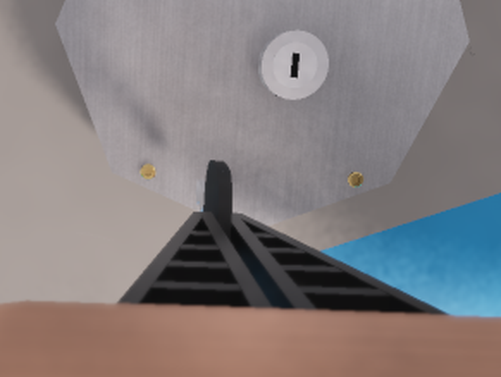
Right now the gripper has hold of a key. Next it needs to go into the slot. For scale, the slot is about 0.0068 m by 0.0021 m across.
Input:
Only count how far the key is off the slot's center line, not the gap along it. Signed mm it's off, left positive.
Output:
27 mm
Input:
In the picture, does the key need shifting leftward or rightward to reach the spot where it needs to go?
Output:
It needs shifting rightward.
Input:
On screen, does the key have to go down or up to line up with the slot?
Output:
Up
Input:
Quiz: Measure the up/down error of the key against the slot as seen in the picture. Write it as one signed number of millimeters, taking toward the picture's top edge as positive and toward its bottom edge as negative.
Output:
-34 mm
